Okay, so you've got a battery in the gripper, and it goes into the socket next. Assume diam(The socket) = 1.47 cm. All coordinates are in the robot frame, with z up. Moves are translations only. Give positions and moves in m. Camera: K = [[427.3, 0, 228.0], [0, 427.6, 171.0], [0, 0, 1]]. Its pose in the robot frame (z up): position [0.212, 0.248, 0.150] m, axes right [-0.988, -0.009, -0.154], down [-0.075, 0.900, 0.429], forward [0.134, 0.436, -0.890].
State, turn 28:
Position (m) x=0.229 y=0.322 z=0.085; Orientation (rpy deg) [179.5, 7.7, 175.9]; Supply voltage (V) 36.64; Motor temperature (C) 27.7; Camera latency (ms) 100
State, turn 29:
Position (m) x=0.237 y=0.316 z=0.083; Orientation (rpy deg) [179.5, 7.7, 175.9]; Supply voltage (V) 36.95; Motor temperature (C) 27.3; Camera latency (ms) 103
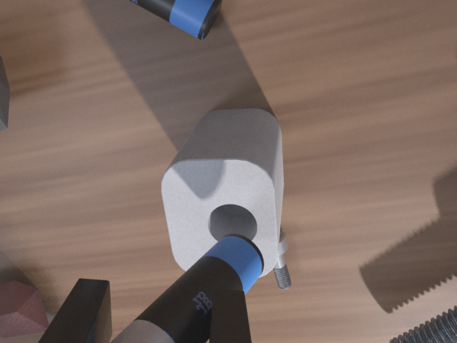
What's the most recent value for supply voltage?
36.95 V
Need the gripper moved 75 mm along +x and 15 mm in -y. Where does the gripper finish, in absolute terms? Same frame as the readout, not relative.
x=0.312 y=0.301 z=0.083
